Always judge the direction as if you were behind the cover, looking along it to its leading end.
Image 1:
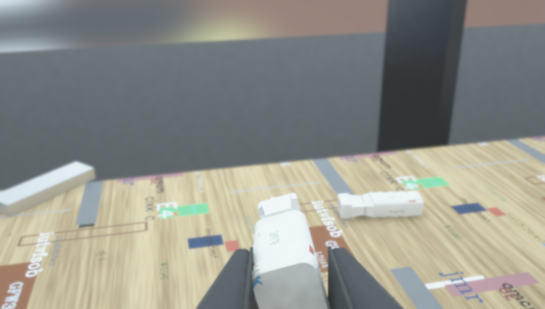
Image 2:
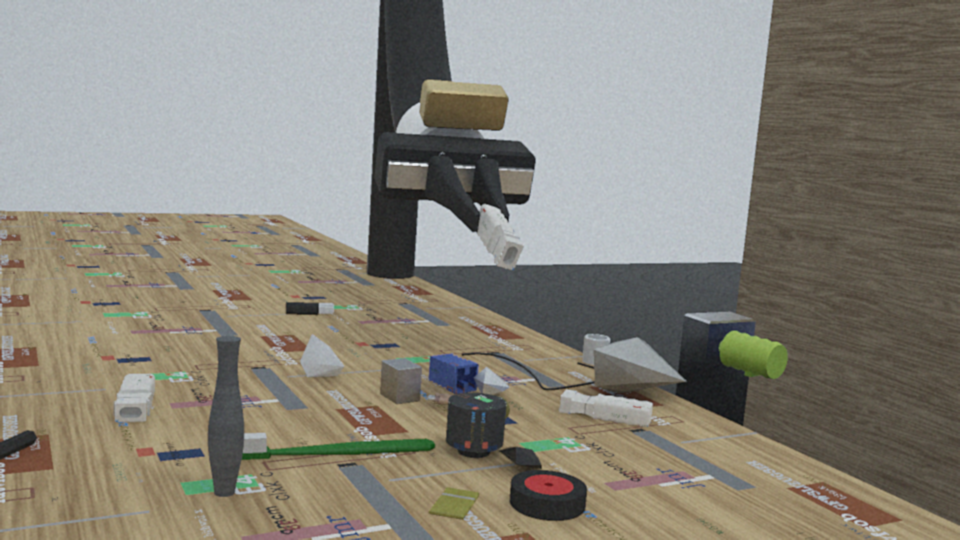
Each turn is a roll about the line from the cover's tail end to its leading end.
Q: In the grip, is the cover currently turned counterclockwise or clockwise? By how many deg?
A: Counterclockwise, 15°

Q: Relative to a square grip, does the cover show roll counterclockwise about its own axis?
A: Yes
